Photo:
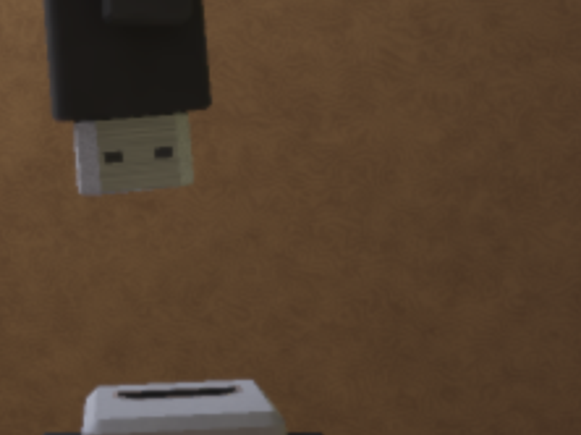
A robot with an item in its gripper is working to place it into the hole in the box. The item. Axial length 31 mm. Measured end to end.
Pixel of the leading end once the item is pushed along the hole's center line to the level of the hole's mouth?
(143, 395)

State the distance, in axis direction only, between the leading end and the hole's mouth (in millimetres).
24.2

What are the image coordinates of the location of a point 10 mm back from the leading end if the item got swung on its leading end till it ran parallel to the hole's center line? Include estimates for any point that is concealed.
(135, 107)

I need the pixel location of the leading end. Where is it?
(137, 189)

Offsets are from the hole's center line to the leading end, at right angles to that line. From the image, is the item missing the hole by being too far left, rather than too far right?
Yes

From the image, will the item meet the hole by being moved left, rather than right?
No

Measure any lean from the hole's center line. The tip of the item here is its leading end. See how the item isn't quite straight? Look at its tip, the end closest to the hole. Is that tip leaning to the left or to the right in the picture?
Right

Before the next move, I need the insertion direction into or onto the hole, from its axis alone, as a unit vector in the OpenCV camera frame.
[0.03, 0.99, -0.13]

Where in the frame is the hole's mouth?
(177, 393)

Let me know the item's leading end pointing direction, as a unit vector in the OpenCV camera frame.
[0.08, 0.99, -0.07]

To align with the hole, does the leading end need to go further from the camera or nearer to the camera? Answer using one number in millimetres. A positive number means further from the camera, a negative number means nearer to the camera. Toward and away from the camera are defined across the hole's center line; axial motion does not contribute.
+0.2

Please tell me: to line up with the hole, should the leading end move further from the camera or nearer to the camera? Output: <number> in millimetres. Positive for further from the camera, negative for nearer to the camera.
+0.2

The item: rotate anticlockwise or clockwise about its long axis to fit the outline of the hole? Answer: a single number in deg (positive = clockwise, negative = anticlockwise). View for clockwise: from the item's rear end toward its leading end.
+9

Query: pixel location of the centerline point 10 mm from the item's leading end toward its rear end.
(131, 107)
